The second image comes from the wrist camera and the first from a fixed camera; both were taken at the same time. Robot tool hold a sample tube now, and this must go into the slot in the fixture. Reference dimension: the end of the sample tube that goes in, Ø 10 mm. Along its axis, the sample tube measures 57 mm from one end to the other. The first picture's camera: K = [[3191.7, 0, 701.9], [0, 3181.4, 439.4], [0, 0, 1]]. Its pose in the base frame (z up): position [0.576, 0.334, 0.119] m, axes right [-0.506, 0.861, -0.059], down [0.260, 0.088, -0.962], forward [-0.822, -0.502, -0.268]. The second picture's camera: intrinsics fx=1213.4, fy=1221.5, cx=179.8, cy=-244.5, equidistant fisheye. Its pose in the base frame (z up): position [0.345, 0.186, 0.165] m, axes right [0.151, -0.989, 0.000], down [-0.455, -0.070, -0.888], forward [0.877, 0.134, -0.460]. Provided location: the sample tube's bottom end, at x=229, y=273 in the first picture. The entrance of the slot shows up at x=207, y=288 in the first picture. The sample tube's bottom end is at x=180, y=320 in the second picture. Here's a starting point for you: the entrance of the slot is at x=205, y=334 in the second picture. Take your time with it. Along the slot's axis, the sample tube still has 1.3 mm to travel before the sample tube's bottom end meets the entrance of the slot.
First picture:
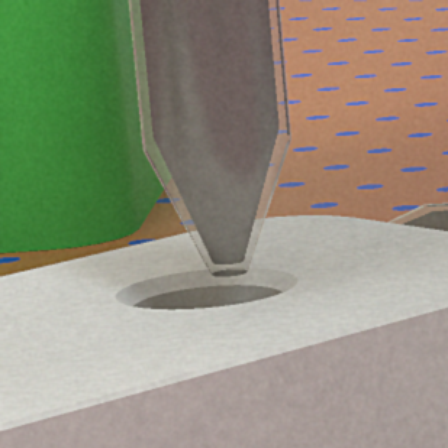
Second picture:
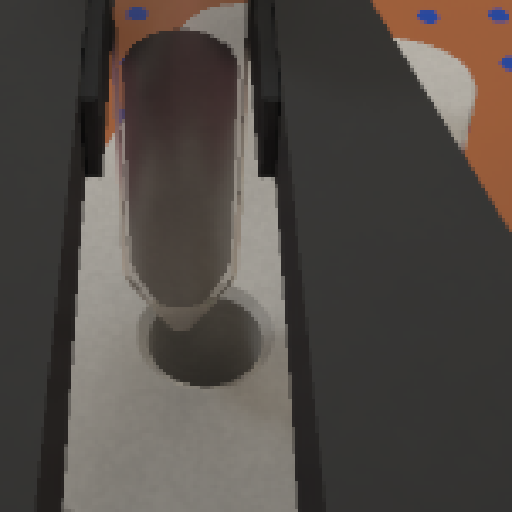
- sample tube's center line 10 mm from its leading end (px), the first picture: x=216, y=128
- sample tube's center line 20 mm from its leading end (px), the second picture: x=180, y=176
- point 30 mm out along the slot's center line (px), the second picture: x=210, y=99
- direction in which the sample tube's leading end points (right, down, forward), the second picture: [0.00, 0.88, 0.47]
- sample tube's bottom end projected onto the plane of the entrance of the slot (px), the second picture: x=180, y=328
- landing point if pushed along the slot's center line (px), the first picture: x=231, y=291

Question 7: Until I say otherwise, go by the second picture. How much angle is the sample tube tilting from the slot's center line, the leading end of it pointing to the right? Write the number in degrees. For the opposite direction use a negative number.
0.0

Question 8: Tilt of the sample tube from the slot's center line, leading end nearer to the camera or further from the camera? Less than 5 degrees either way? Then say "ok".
ok
